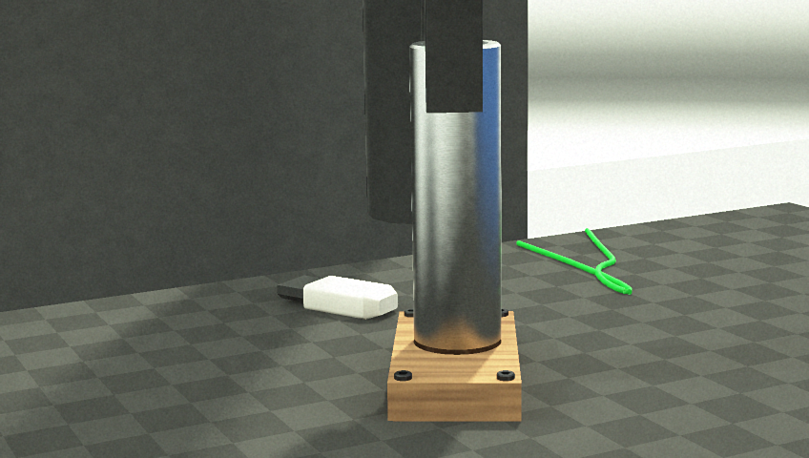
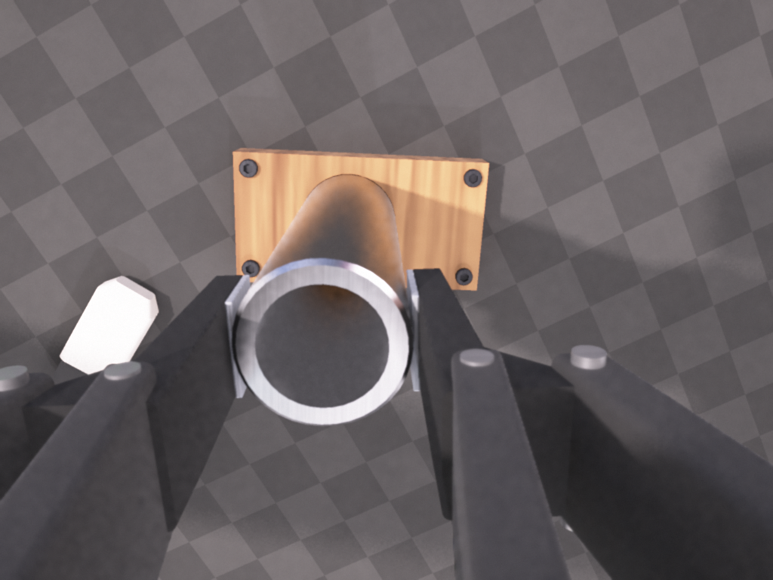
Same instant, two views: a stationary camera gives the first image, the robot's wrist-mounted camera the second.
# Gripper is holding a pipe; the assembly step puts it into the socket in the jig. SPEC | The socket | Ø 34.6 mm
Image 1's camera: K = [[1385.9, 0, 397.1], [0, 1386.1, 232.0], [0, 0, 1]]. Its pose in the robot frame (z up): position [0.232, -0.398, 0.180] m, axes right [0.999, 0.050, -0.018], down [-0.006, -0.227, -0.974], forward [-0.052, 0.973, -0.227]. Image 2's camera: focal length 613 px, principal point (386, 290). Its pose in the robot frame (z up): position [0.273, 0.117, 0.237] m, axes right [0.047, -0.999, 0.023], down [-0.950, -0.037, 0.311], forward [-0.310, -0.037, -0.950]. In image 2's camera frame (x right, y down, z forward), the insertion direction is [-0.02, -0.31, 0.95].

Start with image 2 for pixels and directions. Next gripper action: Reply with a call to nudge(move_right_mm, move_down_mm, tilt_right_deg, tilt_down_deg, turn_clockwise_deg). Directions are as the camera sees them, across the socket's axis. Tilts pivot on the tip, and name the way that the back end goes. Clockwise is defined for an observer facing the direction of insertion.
nudge(0.0, 0.1, 0, 0, 0)
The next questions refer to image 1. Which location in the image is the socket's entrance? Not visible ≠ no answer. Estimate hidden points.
(457, 341)
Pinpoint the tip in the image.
(457, 336)
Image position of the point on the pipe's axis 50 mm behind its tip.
(456, 212)
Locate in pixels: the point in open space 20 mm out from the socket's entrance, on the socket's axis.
(456, 292)
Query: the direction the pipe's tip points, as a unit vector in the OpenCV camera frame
[0.02, 0.98, 0.22]
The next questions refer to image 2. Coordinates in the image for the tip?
(348, 222)
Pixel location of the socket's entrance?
(348, 221)
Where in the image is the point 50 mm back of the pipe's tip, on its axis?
(341, 257)
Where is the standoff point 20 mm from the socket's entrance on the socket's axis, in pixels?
(346, 233)
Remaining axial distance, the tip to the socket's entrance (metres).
0.0018 m
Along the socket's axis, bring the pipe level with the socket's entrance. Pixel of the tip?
(348, 221)
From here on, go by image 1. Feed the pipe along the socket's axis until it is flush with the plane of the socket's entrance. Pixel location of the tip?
(457, 341)
